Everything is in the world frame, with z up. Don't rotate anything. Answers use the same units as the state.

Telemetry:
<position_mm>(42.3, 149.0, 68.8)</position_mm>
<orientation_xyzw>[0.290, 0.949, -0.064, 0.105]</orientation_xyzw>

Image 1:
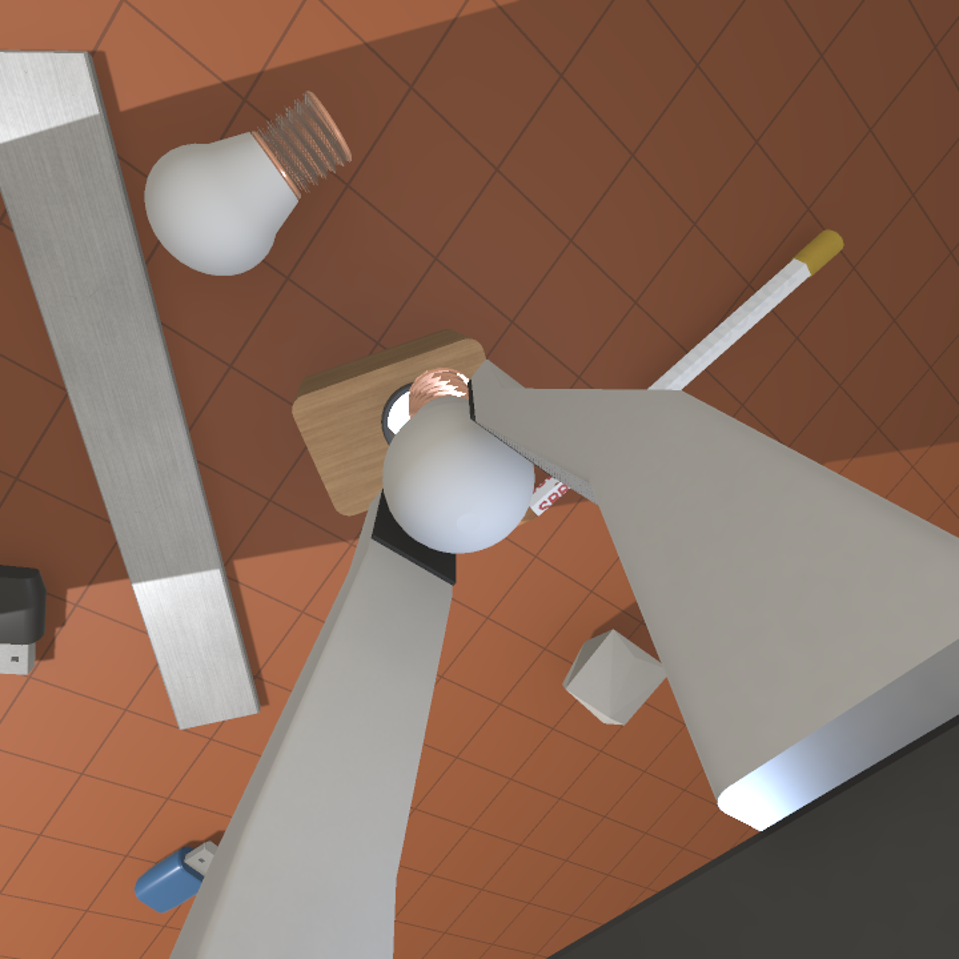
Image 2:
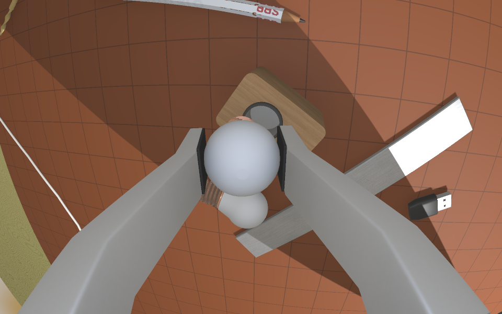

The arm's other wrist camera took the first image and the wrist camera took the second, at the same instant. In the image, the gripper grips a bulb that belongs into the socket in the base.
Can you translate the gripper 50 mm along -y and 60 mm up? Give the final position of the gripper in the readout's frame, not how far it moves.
(42.3, 99.0, 128.8)
